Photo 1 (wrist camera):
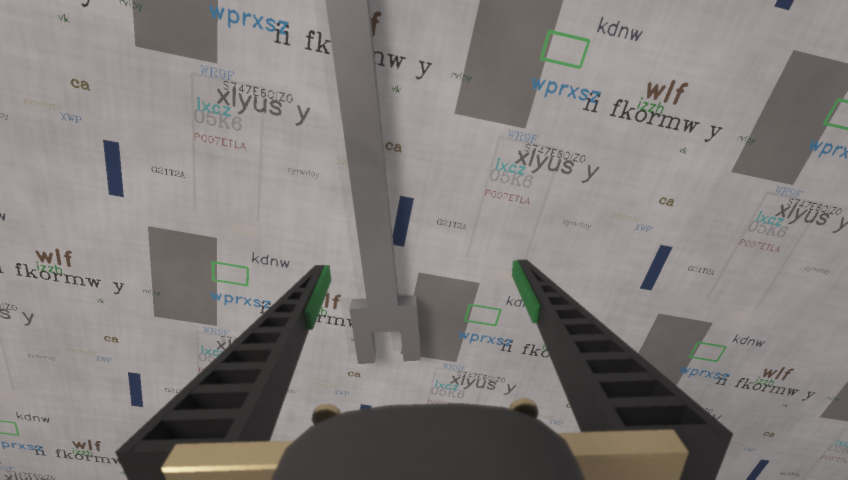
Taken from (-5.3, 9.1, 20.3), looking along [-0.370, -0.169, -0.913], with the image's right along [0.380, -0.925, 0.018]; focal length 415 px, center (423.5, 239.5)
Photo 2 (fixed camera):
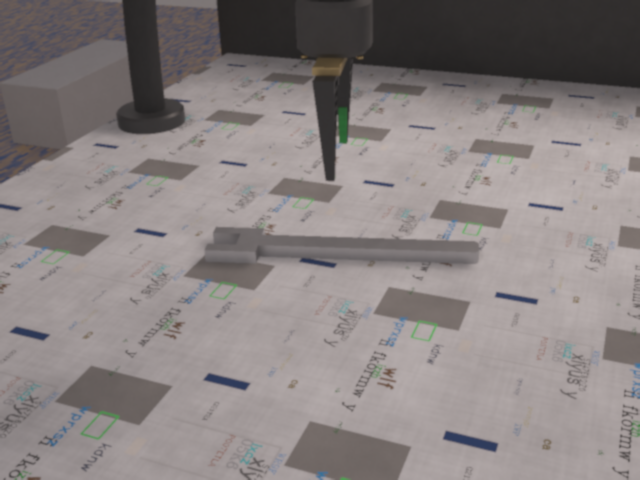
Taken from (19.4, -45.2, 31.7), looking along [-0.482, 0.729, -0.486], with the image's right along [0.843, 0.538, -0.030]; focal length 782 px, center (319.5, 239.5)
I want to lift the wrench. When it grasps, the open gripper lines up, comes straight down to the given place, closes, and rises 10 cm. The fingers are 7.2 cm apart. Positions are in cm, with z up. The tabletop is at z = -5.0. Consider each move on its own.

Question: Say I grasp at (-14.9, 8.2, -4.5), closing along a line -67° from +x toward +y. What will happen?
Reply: It's held firmly, and lifts cleanly.

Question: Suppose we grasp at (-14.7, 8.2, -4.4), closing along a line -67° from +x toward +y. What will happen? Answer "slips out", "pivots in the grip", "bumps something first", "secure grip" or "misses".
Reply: secure grip

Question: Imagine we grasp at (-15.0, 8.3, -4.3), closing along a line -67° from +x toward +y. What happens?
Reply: It's held firmly, and lifts cleanly.

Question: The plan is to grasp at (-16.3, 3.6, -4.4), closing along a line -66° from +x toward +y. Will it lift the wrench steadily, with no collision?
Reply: No.

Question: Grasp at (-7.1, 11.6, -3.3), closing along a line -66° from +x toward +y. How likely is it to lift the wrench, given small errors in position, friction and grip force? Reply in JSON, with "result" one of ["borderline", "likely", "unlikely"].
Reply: {"result": "unlikely"}

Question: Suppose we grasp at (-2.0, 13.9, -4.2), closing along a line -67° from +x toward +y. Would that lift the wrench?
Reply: No

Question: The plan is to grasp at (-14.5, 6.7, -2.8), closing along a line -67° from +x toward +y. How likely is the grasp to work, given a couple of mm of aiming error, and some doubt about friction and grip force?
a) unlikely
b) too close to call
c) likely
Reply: a

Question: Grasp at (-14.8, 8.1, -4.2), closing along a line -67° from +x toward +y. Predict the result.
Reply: It's held firmly, and lifts cleanly.
